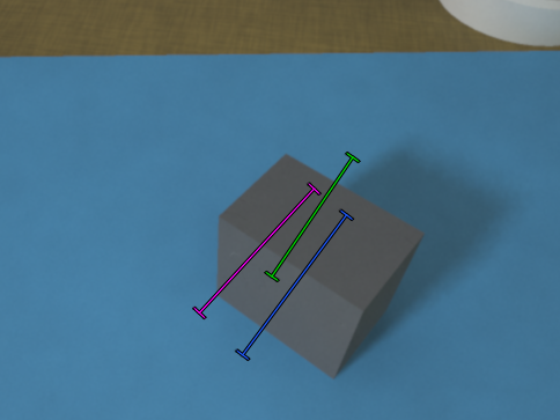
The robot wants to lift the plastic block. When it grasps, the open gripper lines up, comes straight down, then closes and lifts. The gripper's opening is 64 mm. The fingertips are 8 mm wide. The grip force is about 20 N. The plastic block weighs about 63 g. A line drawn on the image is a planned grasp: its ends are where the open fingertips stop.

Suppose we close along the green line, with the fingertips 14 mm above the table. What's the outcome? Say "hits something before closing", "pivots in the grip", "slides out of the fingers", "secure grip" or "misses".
hits something before closing
